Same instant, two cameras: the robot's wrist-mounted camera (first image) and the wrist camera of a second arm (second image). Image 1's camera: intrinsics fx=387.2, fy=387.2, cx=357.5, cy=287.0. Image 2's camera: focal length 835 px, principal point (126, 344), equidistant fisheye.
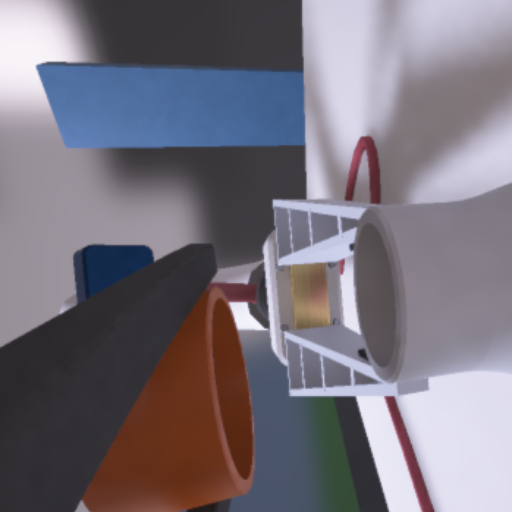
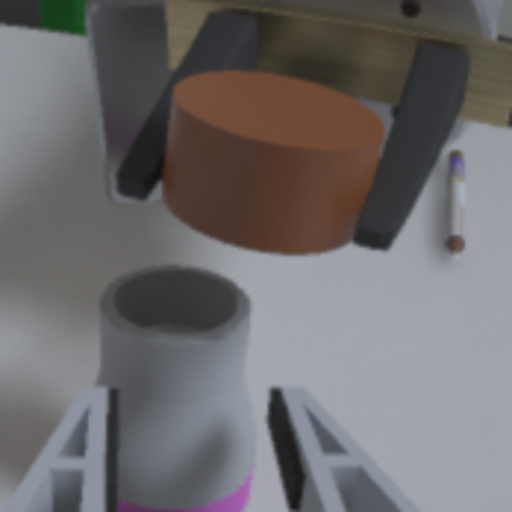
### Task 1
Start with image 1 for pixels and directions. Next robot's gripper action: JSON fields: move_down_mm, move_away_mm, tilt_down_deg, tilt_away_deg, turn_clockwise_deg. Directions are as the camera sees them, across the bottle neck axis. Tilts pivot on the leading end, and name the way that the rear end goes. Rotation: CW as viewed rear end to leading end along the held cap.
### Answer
{"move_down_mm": -13.8, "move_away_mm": -11.1, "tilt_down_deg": -4, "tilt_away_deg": -3, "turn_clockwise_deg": 0}
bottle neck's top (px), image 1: (372, 295)
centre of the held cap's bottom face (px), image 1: (235, 384)
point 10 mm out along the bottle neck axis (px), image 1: (320, 300)
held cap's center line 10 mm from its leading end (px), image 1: (182, 395)
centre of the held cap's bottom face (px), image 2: (262, 204)
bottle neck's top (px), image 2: (176, 300)
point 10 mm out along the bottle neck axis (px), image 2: (177, 259)
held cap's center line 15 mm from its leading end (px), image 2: (275, 133)
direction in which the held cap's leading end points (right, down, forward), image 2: [-0.09, 0.80, 0.59]
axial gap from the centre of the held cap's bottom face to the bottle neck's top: 27.3 mm
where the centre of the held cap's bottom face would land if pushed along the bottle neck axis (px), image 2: (250, 323)
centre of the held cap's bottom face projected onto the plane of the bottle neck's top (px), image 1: (367, 365)
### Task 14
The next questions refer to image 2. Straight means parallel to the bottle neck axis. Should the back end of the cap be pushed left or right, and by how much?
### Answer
Left, 5°
